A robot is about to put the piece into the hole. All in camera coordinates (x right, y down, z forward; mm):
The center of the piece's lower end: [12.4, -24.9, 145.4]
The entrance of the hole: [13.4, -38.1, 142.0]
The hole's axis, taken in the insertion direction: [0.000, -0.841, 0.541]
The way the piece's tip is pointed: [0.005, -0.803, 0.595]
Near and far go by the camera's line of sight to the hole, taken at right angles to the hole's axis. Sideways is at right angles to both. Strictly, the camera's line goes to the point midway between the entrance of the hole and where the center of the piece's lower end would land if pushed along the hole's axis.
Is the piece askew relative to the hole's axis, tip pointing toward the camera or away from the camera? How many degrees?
Away, 3.8°
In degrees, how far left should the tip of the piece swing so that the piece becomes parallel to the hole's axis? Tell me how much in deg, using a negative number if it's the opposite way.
-0.2
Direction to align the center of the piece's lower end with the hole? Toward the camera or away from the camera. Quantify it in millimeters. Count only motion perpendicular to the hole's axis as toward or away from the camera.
Toward, 9.8 mm
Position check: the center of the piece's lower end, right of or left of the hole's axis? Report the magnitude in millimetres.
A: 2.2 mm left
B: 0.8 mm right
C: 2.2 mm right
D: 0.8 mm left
A
